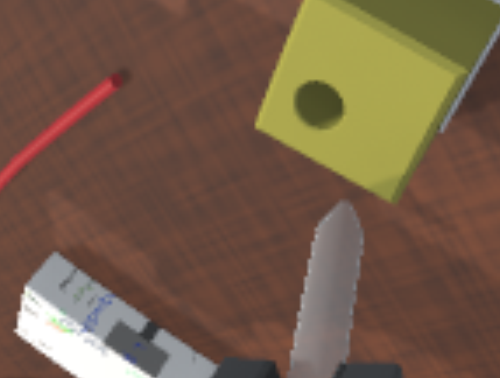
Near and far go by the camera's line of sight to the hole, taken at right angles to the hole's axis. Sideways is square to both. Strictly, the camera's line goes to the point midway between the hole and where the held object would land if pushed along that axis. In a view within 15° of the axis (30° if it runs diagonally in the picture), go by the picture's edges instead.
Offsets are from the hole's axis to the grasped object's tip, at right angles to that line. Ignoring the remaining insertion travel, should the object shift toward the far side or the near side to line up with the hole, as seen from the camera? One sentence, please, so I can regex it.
It should shift toward the near side.

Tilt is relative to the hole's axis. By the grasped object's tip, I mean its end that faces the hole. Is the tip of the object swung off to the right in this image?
No.

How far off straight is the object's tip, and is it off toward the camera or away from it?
2°, toward the camera

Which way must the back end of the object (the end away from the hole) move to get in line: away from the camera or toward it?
Toward it

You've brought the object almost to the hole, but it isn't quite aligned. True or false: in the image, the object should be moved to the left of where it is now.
True

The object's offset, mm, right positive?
17.4 mm

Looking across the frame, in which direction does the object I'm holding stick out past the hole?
To the right.
